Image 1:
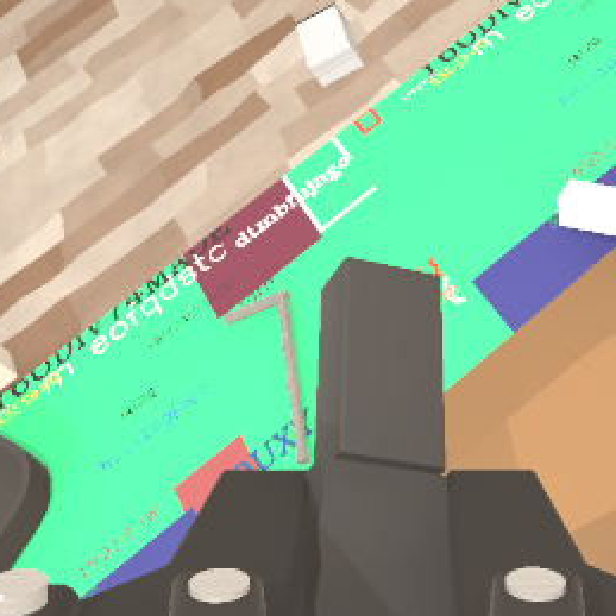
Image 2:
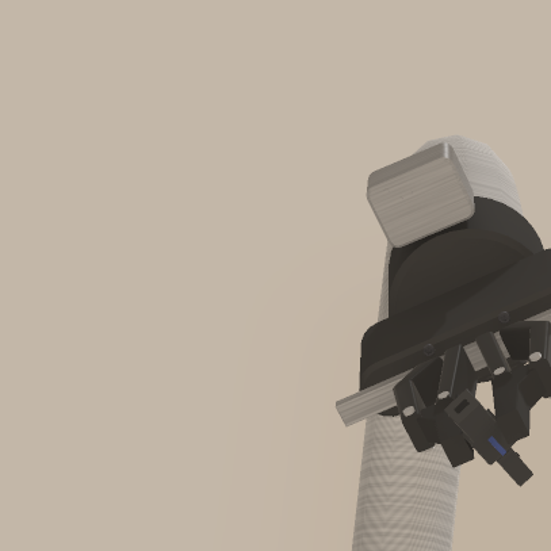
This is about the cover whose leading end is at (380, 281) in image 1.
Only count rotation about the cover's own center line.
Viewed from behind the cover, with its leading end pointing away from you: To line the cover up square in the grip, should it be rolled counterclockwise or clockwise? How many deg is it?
Counterclockwise, 22°

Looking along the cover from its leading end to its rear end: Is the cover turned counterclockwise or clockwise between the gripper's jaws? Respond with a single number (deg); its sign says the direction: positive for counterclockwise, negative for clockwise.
22

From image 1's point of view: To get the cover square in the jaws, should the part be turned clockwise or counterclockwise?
Counterclockwise
